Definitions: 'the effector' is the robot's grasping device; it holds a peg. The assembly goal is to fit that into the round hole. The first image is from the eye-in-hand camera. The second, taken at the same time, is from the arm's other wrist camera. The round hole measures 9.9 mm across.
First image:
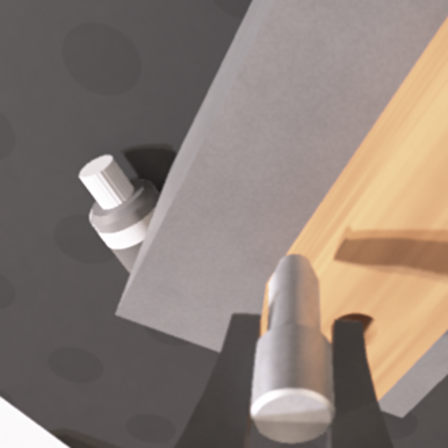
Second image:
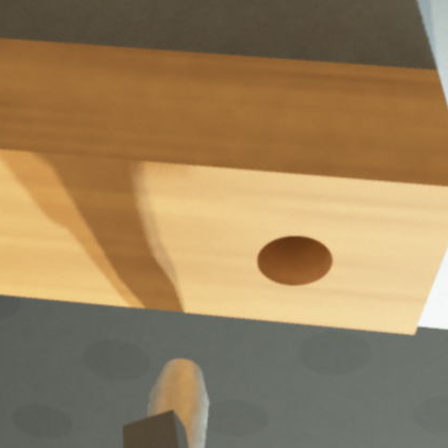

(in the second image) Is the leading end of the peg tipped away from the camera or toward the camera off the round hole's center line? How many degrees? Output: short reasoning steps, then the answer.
If it were straight, the peg would be seen about 55° from end-on
It's seen about 53° from end-on
Its tail end leans 55 - 53 = 2° toward the camera, so its leading end points away from the camera
So: away, 2°
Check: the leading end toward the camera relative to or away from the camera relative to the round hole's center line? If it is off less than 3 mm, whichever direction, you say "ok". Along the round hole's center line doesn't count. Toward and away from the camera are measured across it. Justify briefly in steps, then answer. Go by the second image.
The second image: leading end at (182, 370), round hole at (294, 261)
The first image: leading end at (295, 266), round hole at (355, 330)
Let g be the gap along the axis, d the offset away from the second image's camera, and s the offset to the right in the second image
s ≈ -15.1 mm
In the second image it looks 15.1 mm out along the axis: 0.74 g + 0.67 d + 0.06 s = 15.1
In the first image it looks -11.0 mm out along the axis: 0.73 g - 0.29 d + 0.62 s = -11.0
Solving: g = 5.0 mm, d = 18.3 mm
So: away
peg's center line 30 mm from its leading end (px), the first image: (292, 409)
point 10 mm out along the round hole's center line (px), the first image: (356, 370)
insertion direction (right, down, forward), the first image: [-0.01, -0.62, 0.79]
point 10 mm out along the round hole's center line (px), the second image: (297, 321)
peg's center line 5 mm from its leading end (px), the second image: (179, 400)
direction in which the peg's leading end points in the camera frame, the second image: [0.17, -0.63, 0.75]
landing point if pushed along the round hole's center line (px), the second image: (184, 341)
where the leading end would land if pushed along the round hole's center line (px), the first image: (296, 247)
